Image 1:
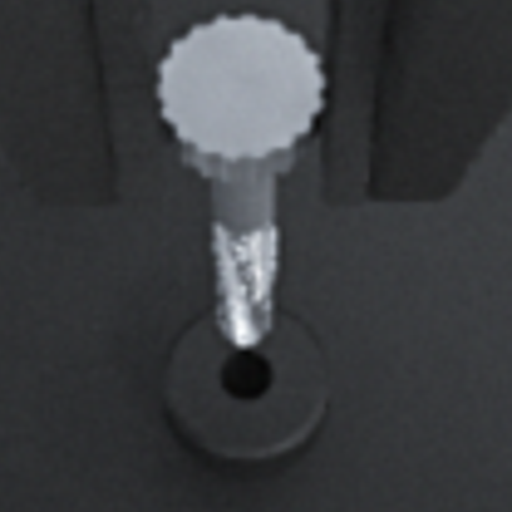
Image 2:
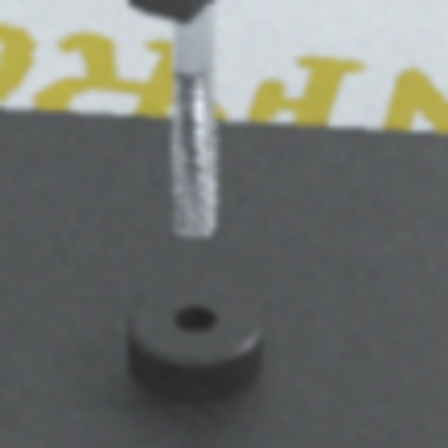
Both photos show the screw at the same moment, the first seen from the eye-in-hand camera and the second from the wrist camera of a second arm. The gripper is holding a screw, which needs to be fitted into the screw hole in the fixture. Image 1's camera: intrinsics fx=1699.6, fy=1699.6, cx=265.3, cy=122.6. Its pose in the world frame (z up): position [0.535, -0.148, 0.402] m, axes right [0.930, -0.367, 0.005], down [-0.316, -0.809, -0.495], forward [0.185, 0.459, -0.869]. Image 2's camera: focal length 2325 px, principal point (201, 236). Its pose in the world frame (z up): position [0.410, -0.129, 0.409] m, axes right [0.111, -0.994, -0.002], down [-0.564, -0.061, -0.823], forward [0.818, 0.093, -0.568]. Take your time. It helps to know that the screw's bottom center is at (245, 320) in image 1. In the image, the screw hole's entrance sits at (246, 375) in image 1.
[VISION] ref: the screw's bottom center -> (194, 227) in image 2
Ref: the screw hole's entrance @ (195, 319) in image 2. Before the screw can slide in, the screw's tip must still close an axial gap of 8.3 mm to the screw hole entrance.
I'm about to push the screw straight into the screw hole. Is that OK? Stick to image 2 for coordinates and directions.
Yes. It's lined up and straight, so slide it straight in.
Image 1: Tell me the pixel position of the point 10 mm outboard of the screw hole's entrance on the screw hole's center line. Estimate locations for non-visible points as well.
(245, 309)
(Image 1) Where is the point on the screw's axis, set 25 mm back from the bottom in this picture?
(240, 96)
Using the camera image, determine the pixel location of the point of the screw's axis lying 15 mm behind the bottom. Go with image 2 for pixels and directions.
(193, 50)
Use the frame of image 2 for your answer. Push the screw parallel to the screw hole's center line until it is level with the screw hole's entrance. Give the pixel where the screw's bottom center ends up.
(194, 319)
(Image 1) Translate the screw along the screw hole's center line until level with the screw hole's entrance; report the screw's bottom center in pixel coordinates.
(246, 374)
